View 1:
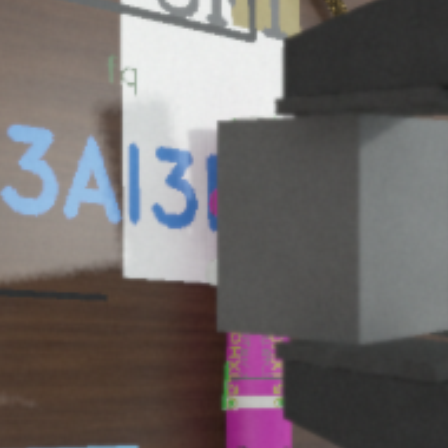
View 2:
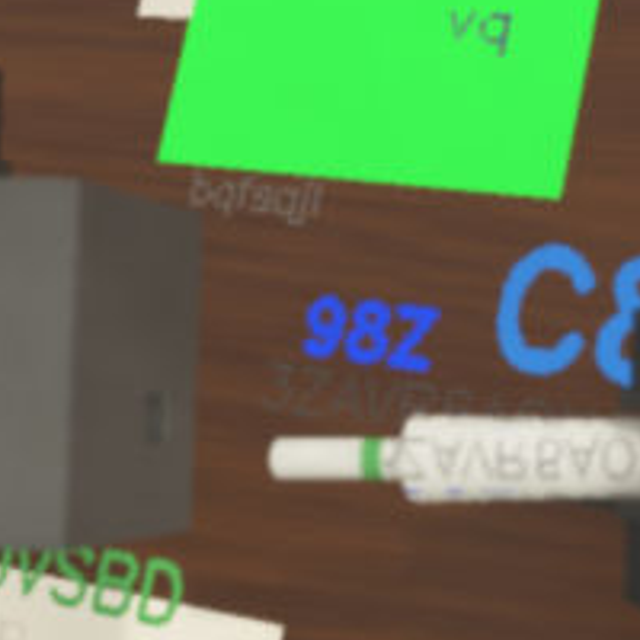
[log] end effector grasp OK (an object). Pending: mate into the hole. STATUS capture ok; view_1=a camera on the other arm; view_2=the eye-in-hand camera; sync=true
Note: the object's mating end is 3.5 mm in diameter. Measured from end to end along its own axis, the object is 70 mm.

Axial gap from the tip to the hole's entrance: 0.2 mm
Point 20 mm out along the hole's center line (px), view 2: (420,428)
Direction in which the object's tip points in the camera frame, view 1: [-0.65, 0.04, -0.76]
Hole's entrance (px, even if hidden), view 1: (358,251)
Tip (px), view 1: (213,272)
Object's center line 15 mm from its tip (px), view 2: (443,458)
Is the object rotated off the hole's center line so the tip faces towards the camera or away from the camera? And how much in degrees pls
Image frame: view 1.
2 degrees away
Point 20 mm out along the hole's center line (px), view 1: (442,246)
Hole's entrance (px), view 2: (156,418)
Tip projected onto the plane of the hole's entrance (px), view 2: (275,458)
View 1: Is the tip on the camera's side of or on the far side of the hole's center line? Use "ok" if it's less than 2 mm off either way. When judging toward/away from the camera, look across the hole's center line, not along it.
Far side
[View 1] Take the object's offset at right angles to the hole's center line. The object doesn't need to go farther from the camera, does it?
No, it doesn't.
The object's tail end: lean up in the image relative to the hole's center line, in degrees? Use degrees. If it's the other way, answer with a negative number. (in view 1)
2
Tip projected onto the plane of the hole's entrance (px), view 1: (212,272)
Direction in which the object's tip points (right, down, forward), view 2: [-0.97, 0.02, 0.23]
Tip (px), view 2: (278,458)
